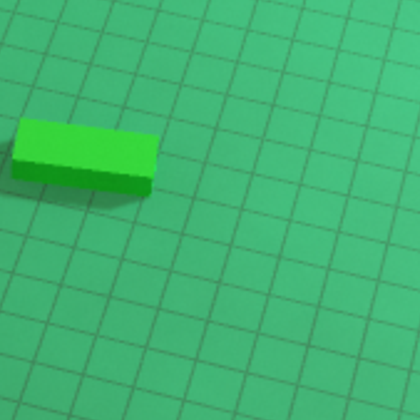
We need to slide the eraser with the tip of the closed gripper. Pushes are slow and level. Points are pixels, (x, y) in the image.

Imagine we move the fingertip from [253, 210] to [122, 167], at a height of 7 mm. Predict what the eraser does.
It slides along with almost no turn.

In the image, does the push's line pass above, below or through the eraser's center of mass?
Through it

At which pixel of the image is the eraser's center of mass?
[85, 157]
